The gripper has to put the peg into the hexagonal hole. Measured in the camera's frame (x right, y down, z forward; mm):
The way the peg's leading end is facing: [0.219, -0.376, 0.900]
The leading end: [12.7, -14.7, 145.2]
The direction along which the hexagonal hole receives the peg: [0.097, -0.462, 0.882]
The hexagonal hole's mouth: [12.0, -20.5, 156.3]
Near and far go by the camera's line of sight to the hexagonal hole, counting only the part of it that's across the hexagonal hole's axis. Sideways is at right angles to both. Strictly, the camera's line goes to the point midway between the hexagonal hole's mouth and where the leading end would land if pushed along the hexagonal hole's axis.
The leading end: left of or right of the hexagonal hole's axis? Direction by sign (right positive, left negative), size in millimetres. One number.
+1.9
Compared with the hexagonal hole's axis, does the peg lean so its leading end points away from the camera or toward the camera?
away
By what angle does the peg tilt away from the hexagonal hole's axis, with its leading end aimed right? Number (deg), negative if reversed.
+7
